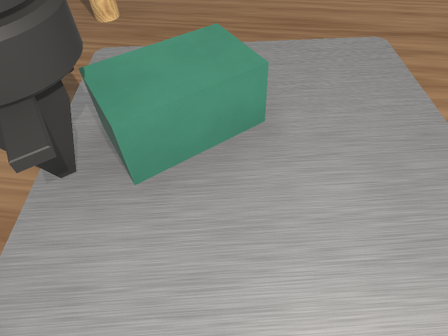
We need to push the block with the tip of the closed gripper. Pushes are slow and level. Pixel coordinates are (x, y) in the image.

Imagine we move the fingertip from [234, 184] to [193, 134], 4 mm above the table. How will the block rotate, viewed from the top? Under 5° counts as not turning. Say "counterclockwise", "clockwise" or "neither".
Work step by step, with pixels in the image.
In the image, it goes mostly up.
The center of mass is at [179, 97]. Projected to the push's height, it's at [183, 119].
The push's line passes through the center of mass.
Pushing up, through the center of mass, slides it with almost no turn.
Answer: neither
